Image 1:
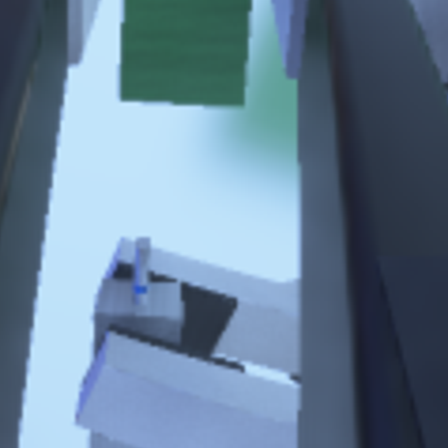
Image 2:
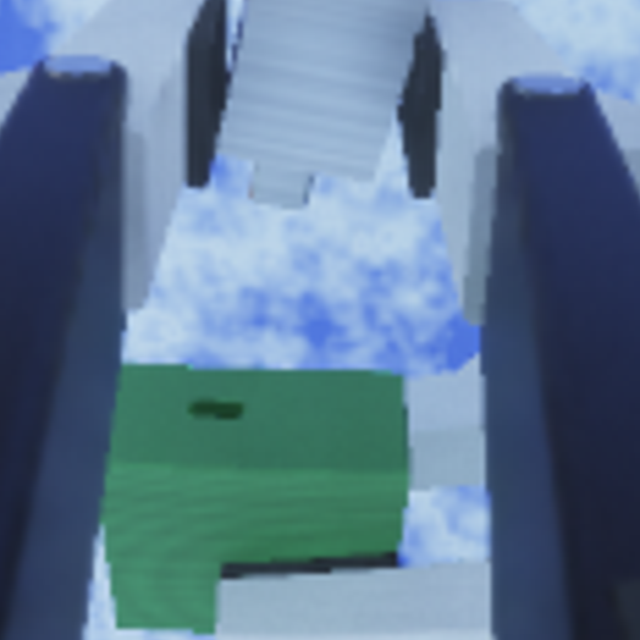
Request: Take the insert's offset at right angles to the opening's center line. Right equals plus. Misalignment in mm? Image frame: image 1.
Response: -3.7 mm

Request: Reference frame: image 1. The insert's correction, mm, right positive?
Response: 3.7 mm

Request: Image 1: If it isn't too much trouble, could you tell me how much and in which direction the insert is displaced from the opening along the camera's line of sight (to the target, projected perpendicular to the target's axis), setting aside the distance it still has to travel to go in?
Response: 6.3 mm toward the camera

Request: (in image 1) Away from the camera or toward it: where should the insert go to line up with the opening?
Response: Away from it

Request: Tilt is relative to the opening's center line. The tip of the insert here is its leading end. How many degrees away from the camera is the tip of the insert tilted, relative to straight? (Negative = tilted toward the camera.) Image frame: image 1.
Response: 10.6°
